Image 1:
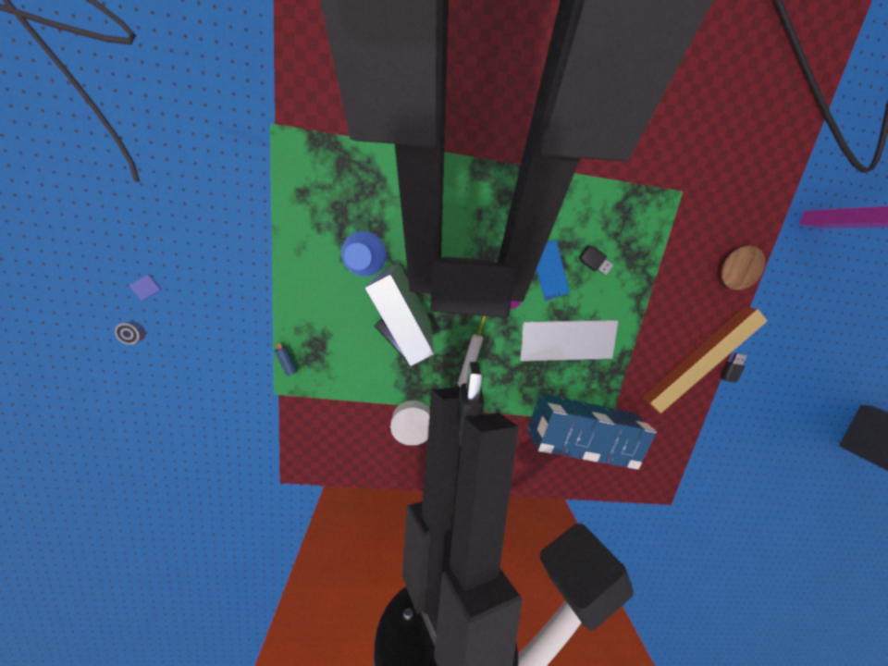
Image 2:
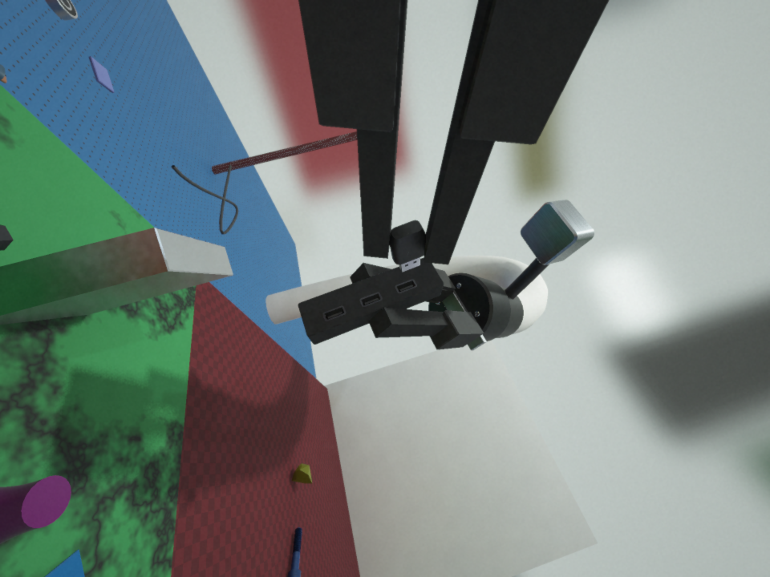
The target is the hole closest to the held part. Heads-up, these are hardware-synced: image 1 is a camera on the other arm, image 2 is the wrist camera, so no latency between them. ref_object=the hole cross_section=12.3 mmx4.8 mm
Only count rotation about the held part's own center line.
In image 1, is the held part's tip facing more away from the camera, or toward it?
Toward
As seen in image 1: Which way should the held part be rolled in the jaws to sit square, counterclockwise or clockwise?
Counterclockwise
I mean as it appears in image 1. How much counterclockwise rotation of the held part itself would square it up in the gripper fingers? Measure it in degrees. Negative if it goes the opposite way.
+26.4
